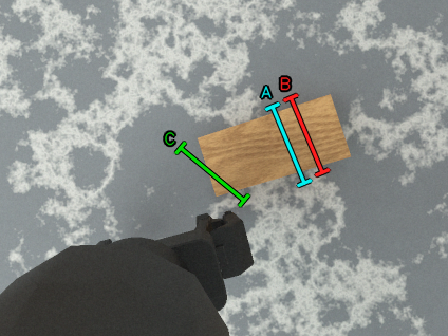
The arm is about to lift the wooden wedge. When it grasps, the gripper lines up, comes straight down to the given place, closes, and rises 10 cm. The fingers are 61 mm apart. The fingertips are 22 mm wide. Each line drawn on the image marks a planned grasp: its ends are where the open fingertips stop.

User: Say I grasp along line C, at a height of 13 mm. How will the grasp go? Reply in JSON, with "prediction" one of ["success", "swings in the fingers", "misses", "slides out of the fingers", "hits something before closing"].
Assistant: {"prediction": "misses"}
